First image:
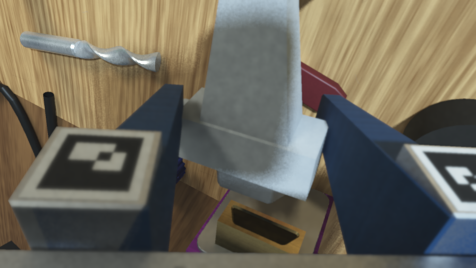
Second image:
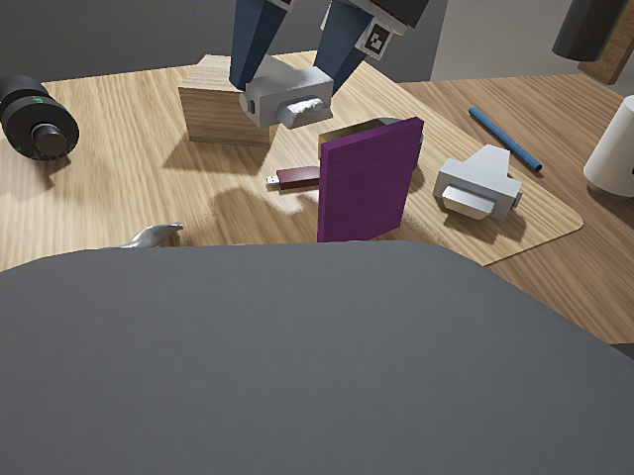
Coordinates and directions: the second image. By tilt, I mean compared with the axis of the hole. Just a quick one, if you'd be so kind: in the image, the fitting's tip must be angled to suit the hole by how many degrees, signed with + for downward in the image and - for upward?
-2°
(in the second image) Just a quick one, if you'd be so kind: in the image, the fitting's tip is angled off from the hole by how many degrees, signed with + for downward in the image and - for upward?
+2°
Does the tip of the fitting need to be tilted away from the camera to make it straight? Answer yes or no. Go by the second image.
no
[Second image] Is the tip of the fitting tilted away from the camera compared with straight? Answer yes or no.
yes
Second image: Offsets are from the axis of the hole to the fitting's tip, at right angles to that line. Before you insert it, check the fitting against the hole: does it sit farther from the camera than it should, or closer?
Closer
